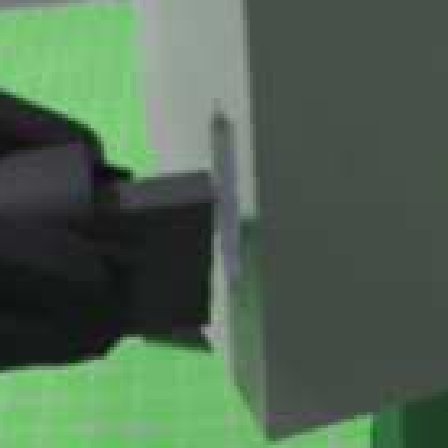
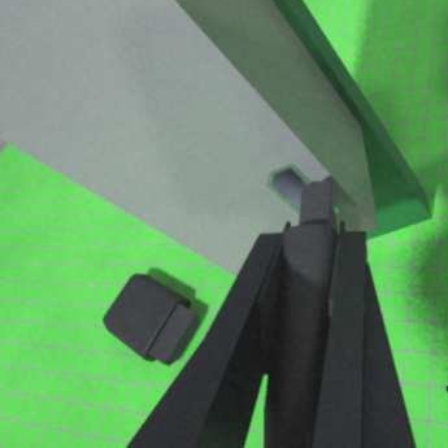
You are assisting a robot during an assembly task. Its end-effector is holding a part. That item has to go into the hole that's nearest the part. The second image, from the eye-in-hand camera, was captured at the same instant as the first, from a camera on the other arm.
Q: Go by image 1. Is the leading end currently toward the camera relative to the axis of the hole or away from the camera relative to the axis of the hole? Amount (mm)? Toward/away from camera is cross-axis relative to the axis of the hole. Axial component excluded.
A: 3.0 mm toward
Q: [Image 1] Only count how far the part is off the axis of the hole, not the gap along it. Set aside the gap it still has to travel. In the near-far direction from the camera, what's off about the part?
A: It's too near the camera.
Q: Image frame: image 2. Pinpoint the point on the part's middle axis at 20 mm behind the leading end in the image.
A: (314, 285)
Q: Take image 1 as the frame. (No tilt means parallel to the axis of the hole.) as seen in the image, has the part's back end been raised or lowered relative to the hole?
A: it's been raised.
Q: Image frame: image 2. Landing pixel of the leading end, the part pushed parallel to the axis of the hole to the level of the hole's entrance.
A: (319, 192)
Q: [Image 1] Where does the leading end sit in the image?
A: (208, 242)
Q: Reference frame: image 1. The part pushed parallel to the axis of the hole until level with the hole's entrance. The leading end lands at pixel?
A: (240, 235)
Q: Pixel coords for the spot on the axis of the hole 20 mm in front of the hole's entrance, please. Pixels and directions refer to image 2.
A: (305, 270)
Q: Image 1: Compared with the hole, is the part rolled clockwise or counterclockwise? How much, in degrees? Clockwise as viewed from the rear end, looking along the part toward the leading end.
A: 21° clockwise
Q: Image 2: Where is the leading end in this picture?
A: (320, 205)
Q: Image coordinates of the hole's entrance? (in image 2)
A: (301, 195)
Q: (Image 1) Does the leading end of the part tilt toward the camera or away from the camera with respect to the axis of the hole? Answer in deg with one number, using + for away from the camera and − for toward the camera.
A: -6
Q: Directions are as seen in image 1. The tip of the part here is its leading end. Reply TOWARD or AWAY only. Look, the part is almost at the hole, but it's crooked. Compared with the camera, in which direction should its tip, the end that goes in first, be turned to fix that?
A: AWAY
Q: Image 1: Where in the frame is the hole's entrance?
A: (227, 206)
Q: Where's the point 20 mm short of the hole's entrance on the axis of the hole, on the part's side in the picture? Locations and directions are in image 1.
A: (62, 244)
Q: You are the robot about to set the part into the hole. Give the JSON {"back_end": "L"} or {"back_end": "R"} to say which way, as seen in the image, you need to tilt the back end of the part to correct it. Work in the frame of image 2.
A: {"back_end": "R"}
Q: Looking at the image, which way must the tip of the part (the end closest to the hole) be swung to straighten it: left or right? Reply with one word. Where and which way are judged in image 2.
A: left
